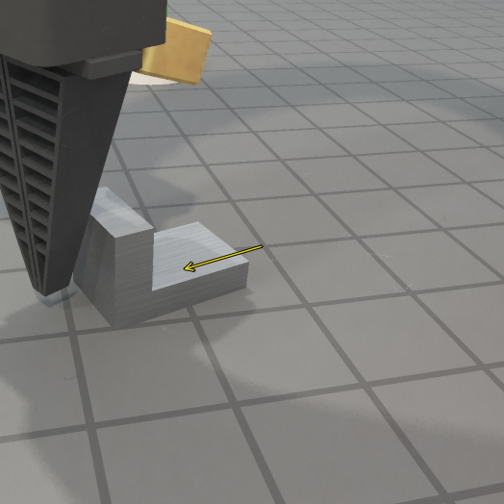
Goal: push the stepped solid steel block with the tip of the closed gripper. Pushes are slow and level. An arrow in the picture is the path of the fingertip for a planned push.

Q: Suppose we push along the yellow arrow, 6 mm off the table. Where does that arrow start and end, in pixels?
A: From (261, 246) to (185, 268)

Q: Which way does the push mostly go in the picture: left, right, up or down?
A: left

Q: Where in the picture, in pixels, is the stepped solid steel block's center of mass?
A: (143, 261)

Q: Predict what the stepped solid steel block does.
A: It slides along with almost no turn.
